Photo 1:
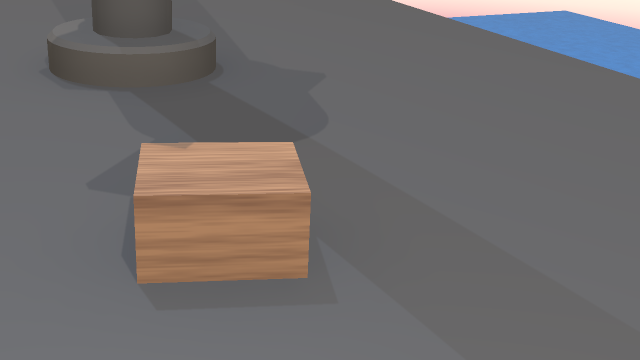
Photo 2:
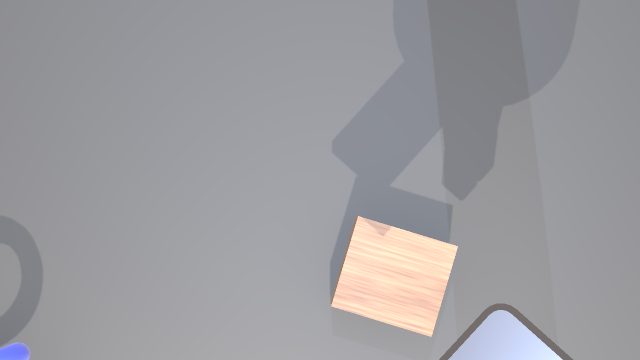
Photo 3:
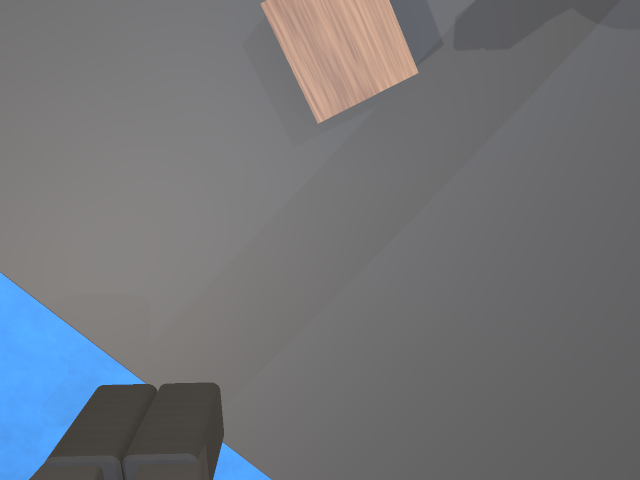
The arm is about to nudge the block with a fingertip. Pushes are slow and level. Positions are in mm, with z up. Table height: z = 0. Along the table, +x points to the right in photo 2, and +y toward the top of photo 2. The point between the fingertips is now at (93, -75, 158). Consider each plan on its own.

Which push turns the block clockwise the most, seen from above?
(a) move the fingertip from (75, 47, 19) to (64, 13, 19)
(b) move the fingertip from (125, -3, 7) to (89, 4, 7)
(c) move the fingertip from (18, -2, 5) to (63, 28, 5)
(c)

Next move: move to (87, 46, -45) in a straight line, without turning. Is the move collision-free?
No

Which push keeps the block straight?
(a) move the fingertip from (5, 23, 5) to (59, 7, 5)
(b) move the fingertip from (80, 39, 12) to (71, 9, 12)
(b)

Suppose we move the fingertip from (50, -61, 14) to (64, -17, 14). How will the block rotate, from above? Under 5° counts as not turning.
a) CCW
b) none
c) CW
b

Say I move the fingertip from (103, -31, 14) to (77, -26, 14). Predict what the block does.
It slides, and turns clockwise by about 20° (seen from above).

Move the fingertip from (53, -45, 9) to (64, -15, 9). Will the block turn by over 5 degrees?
No.
